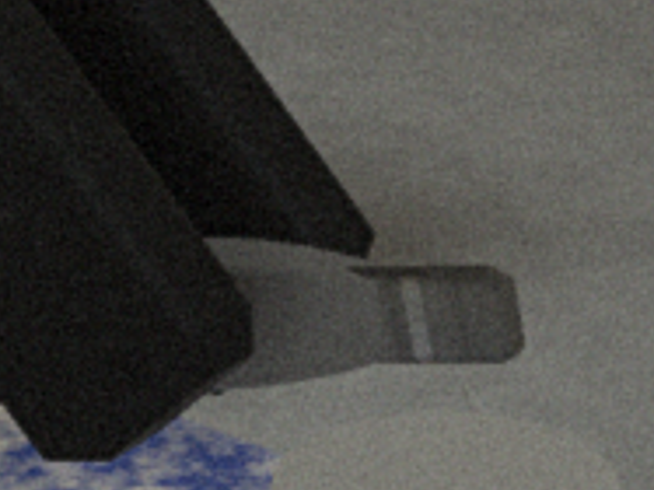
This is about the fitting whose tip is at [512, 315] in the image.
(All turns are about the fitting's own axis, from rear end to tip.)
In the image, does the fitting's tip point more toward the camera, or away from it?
toward

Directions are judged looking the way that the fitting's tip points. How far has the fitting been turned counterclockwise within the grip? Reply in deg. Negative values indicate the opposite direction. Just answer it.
0
